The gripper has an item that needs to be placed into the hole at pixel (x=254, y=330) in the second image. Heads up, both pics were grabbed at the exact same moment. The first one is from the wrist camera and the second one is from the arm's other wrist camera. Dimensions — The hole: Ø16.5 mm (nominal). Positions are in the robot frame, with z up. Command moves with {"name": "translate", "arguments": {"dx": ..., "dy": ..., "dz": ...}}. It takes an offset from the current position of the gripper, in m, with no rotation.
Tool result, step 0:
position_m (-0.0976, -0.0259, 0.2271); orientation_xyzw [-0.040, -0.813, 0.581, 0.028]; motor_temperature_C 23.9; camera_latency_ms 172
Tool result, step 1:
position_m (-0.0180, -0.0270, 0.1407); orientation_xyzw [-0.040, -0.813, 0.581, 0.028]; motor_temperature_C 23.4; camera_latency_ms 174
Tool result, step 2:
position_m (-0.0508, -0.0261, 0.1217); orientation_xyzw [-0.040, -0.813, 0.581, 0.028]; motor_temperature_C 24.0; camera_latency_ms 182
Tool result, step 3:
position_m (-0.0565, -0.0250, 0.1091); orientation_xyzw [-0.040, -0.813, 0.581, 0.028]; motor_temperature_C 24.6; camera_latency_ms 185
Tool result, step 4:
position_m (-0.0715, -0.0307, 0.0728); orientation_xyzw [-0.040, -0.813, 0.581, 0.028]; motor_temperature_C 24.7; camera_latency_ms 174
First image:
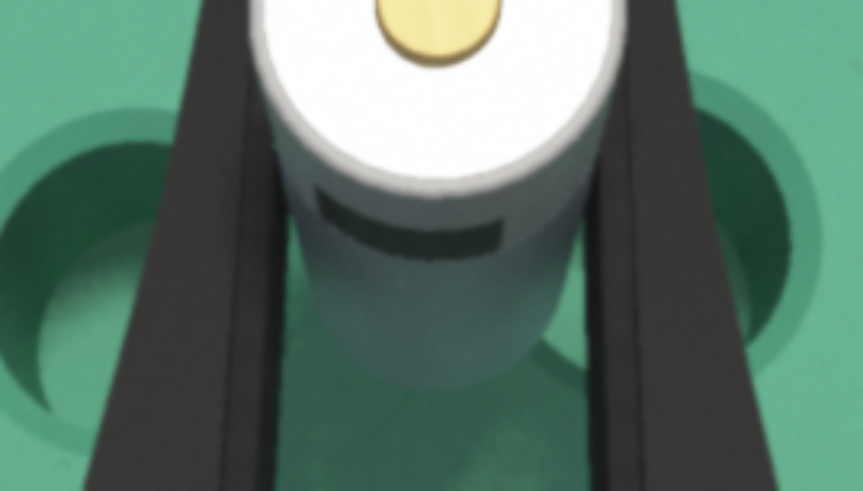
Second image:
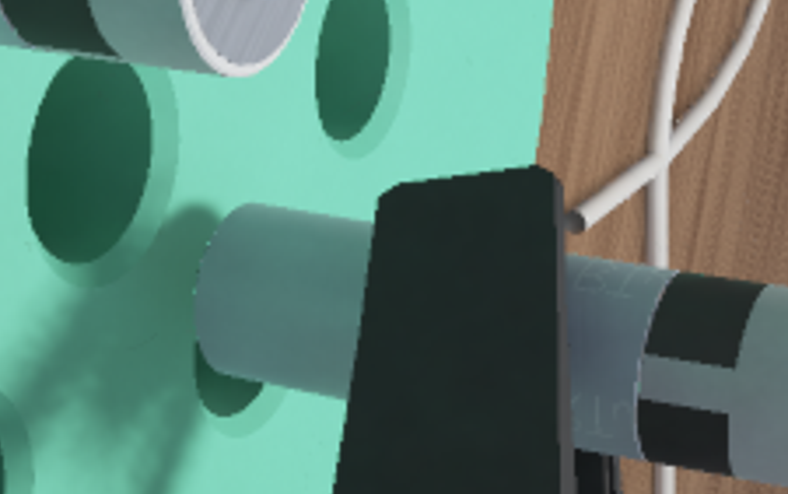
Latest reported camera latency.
174 ms
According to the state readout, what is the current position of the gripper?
(-0.0715, -0.0307, 0.0728)
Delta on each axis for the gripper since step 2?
(-0.0207, -0.0046, -0.0489)
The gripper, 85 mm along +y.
{"name": "translate", "arguments": {"dx": 0.0000, "dy": 0.0850, "dz": 0.0000}}
